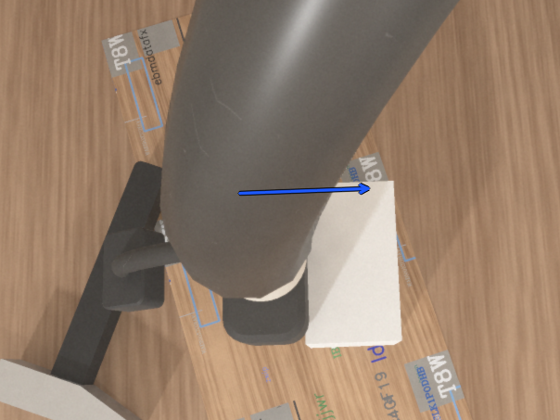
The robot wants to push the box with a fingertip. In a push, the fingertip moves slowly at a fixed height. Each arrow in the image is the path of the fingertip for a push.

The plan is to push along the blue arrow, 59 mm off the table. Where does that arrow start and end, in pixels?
From (239, 193) to (367, 188)

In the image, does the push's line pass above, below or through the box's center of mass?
Above it

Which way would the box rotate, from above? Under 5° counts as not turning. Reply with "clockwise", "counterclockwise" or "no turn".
clockwise
